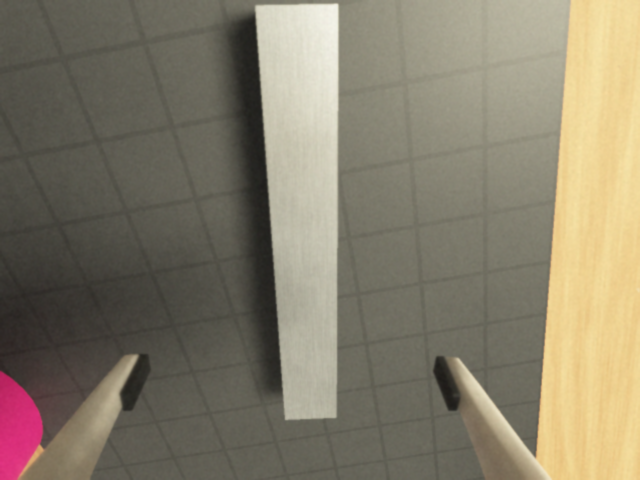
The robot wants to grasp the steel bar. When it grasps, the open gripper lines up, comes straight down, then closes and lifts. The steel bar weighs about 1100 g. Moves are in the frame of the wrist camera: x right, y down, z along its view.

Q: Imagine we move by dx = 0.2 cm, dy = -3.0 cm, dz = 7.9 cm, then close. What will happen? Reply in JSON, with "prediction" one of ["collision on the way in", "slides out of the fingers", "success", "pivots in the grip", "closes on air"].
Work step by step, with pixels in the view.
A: Open fingertips: (225, 247) and (393, 250)
Their height above the table: 1.6 cm
Way in: clear.
The fingers overlap it by 0.9 cm from their tips.
Width at the pads: 2.8 cm
Once gripped, the pads press on it head-on.
Weight: about 1100 g
Center of mass: (305, 247), 0.1 cm horizontally from the middle of where it's gripped
The pads can hold that.
Answer: {"prediction": "success"}
